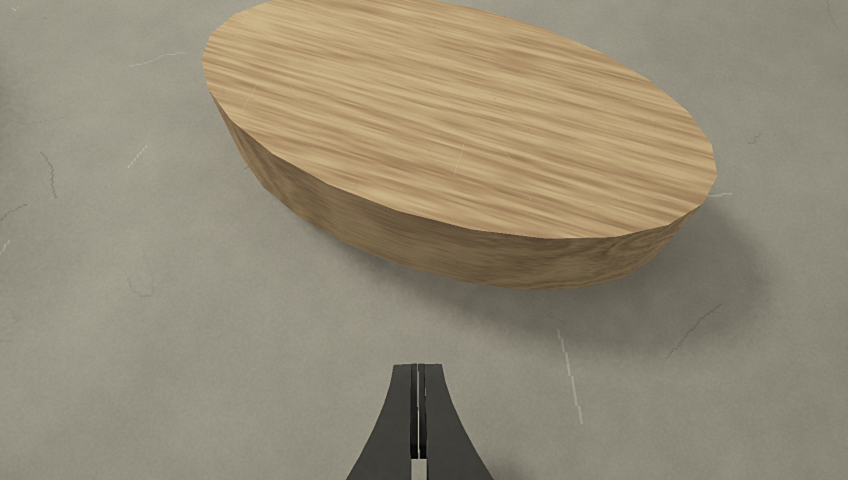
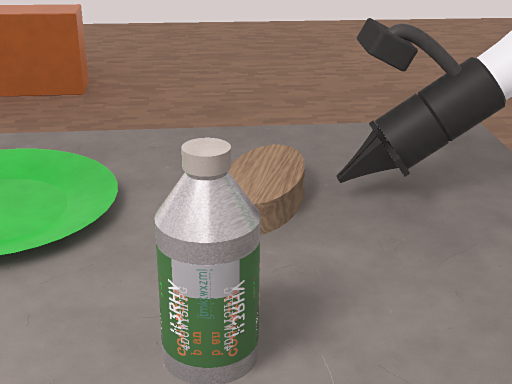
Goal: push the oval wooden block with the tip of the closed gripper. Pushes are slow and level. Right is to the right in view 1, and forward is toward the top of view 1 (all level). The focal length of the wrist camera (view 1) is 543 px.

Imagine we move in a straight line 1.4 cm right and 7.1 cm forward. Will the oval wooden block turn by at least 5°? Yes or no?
Yes

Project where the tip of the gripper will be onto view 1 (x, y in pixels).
(468, 120)

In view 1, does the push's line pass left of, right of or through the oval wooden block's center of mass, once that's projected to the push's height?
Right of it
